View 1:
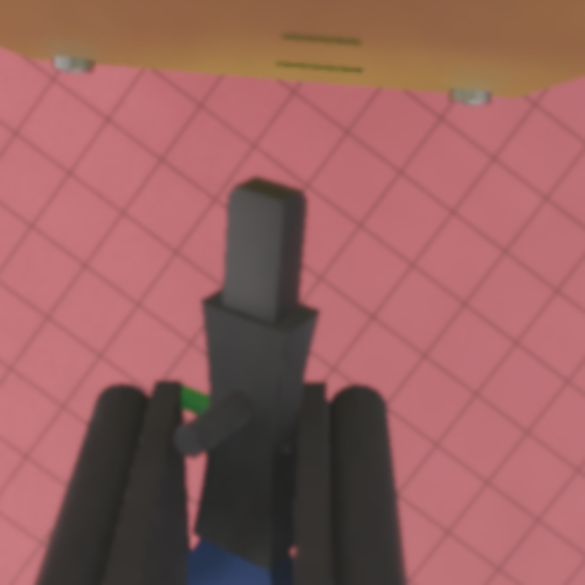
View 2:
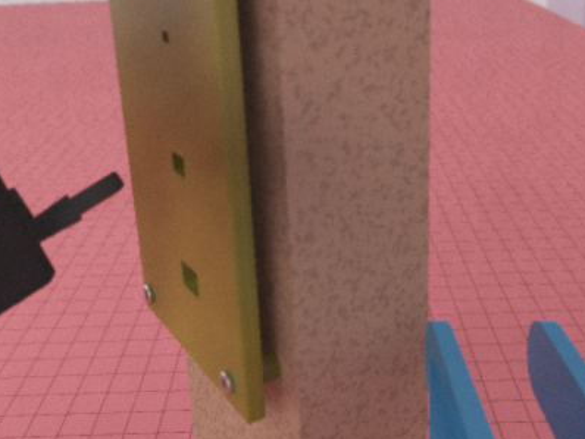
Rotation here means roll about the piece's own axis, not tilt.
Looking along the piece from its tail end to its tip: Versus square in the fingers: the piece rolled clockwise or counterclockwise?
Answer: Counterclockwise
